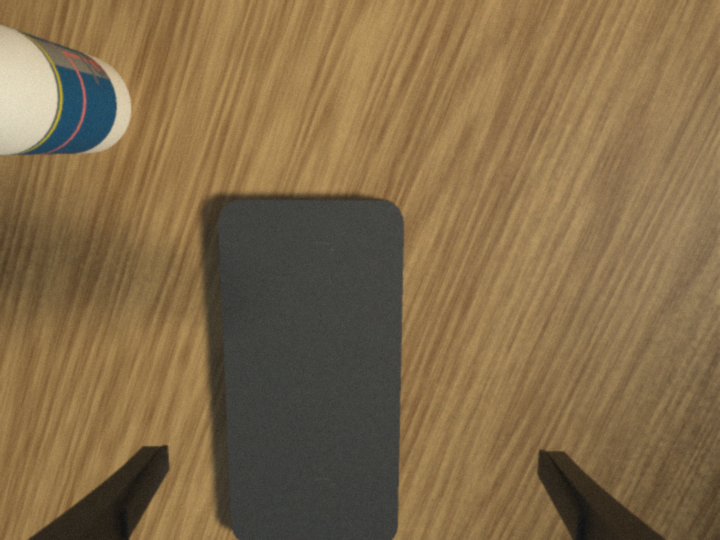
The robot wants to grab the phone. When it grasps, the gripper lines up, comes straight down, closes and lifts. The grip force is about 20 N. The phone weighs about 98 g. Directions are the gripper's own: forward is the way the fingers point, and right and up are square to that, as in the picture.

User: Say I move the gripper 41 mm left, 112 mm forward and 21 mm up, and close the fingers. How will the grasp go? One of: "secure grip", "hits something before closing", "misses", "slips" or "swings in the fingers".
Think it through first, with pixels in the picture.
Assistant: Open fingertips: [152, 283] and [373, 286]
Their height above the table: 1 mm
Way in: a finger hits the phone at [377, 283].
Answer: hits something before closing

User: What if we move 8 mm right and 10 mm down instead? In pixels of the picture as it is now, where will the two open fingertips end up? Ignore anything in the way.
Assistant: [201, 490] and [564, 494]

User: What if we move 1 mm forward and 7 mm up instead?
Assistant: [168, 431] and [538, 436]
